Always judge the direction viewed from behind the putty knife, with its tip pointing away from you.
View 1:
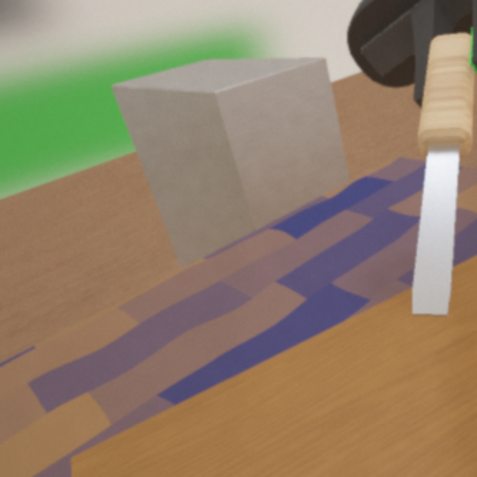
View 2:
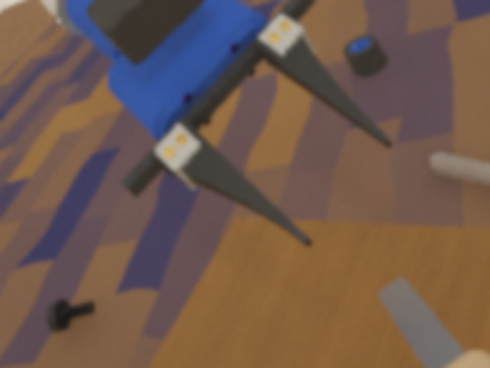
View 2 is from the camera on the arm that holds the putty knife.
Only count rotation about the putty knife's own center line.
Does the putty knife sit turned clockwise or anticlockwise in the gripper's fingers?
Anticlockwise

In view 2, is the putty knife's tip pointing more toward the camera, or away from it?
Away
